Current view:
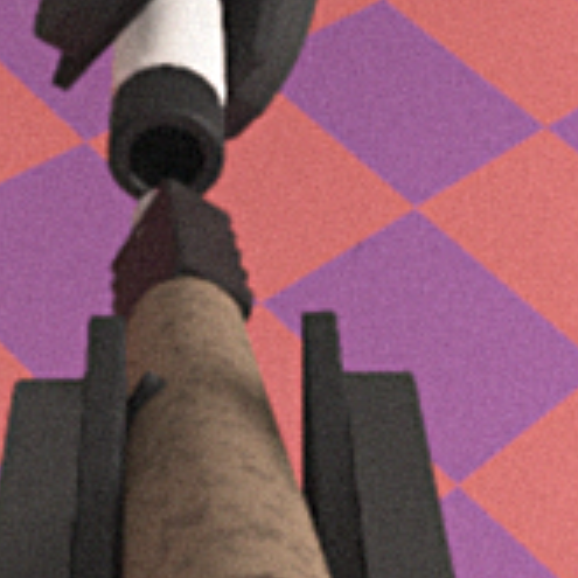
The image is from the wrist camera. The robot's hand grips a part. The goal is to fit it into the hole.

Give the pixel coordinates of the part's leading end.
(167, 224)

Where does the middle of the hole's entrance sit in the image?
(166, 159)

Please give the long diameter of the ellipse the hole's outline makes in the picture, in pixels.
77 px

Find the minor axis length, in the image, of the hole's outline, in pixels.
66 px

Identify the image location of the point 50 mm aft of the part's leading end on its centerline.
(211, 499)

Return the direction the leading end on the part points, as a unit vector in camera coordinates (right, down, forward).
[-0.07, -0.05, 1.00]

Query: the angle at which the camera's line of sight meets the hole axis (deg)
33 degrees

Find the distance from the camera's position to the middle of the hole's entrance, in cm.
15.2 cm

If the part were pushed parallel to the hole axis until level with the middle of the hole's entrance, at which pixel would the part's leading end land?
(169, 123)

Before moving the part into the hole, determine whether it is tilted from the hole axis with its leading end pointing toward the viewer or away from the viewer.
away

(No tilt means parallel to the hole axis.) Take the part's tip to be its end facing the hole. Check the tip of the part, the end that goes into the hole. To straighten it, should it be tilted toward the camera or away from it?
Toward the camera

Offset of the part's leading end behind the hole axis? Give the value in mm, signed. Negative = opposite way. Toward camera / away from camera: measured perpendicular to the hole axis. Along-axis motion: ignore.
-3.1

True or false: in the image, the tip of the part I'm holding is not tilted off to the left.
False

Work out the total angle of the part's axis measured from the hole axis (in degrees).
21 degrees
